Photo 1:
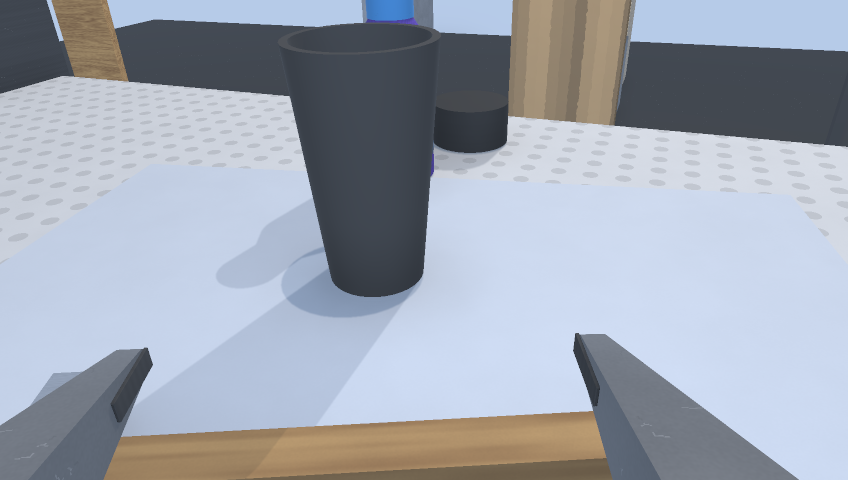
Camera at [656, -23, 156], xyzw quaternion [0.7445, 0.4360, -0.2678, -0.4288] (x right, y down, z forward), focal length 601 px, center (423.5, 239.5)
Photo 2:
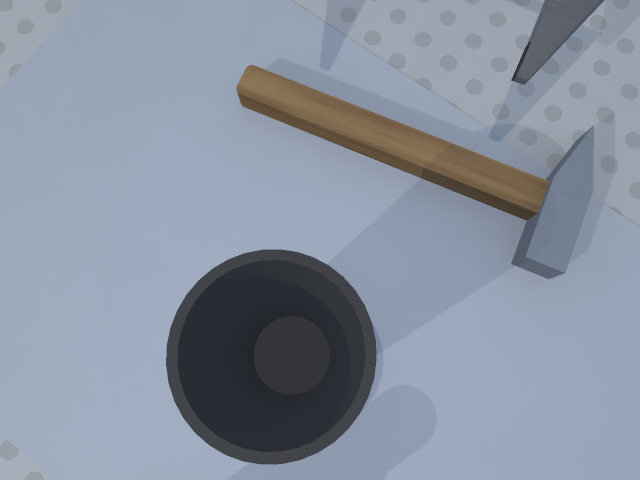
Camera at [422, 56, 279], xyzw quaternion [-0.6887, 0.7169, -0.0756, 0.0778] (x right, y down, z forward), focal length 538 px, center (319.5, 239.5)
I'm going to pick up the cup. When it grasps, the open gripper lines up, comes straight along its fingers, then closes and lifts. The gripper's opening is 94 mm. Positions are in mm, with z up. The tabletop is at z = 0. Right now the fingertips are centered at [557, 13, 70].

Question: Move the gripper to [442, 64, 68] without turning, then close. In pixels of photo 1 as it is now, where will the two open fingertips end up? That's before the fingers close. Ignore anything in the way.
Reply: [250, 157] and [482, 150]

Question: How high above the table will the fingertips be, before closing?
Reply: 68 mm

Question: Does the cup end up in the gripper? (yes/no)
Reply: no
